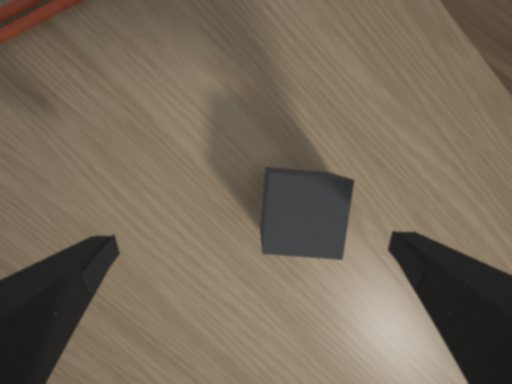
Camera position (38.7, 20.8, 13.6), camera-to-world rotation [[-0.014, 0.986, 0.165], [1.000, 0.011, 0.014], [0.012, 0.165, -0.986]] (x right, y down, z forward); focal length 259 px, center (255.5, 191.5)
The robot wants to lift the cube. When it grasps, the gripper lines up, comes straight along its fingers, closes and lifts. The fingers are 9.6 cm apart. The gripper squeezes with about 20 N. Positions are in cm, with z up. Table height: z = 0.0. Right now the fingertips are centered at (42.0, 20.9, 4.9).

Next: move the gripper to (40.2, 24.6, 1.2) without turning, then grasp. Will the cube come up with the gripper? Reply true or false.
true
